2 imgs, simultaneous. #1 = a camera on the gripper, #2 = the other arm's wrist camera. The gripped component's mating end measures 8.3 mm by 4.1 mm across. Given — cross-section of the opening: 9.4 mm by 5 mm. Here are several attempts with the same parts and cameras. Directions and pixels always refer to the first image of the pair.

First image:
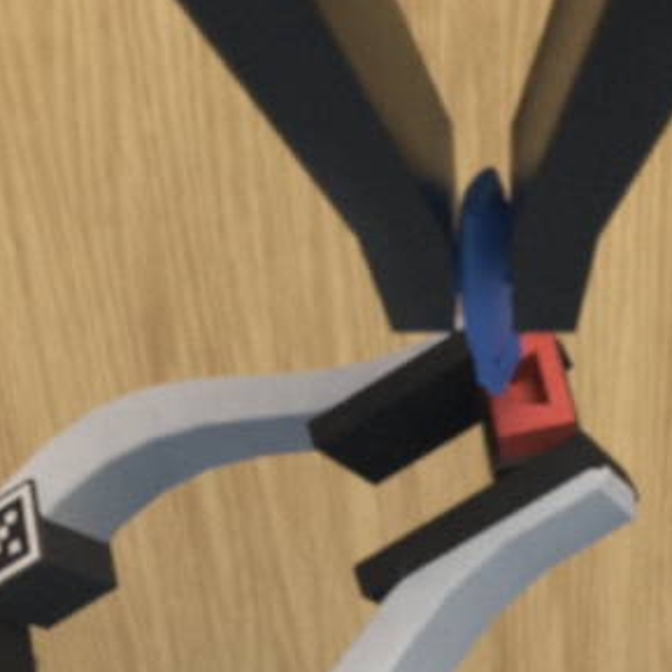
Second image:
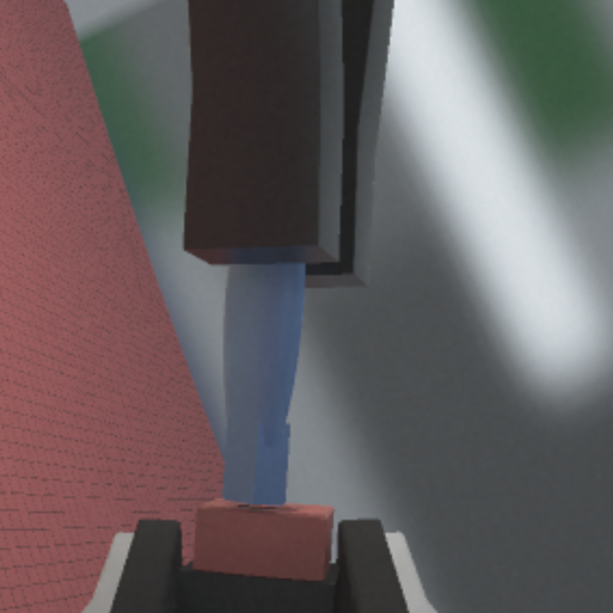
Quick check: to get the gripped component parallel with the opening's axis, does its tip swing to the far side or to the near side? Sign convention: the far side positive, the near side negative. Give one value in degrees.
0
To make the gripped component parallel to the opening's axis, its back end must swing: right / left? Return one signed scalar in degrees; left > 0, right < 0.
0
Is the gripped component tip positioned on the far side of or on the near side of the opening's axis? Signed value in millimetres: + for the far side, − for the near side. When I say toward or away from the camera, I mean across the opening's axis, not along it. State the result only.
1.4
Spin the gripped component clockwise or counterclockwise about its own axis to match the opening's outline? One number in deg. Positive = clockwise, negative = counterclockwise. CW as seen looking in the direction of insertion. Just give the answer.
-36
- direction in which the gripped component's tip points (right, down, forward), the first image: [0.03, 0.57, 0.82]

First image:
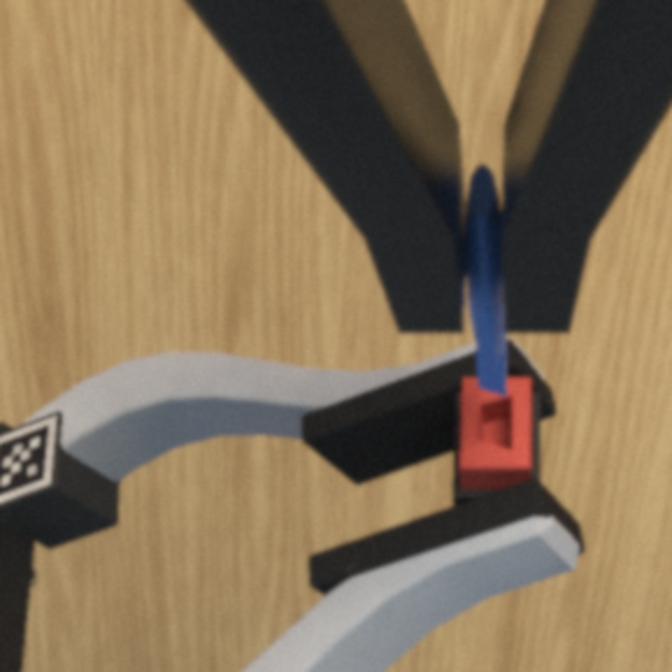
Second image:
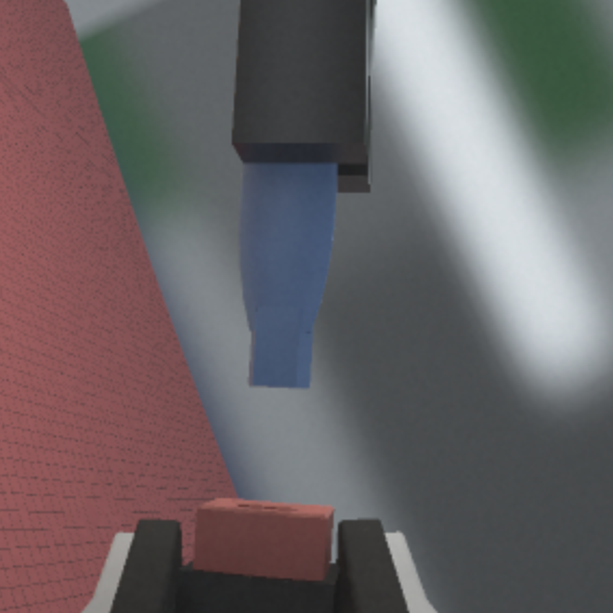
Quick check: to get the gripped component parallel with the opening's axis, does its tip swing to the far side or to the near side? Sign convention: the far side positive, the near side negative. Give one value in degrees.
0
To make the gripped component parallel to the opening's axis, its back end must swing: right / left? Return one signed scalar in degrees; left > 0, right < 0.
0
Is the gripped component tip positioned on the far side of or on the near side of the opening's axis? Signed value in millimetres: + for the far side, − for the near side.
0.0
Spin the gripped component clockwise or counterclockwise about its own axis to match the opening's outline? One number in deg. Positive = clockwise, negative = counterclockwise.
0
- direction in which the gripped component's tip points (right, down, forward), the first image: [0.00, 0.58, 0.82]

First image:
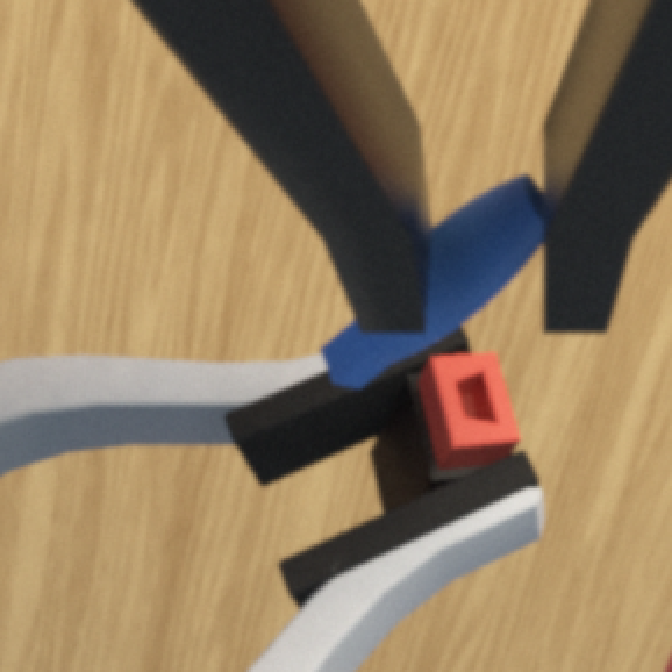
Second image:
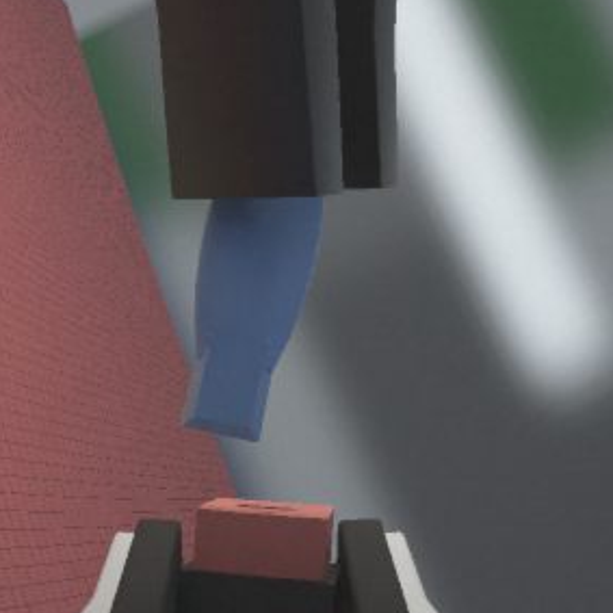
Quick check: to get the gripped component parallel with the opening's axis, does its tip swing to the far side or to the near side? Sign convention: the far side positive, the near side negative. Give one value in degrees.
10
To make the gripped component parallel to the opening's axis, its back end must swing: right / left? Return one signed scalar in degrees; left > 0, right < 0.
20
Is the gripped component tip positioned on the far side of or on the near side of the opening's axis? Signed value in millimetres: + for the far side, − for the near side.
-12.1
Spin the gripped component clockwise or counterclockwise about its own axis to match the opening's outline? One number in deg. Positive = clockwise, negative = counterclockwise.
14
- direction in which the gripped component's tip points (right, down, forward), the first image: [-0.65, 0.51, 0.57]
